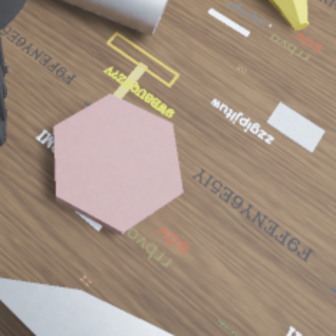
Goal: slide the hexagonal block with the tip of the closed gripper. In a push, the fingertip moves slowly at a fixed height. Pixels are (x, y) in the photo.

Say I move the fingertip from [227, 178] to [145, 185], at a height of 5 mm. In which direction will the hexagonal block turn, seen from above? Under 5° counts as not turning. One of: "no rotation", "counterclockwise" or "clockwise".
clockwise
